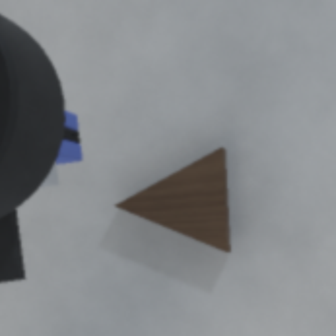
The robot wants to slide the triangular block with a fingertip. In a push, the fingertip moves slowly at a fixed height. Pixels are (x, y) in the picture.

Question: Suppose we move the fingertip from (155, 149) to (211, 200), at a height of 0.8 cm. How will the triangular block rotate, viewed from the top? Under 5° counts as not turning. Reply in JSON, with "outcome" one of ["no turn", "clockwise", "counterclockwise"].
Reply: {"outcome": "clockwise"}
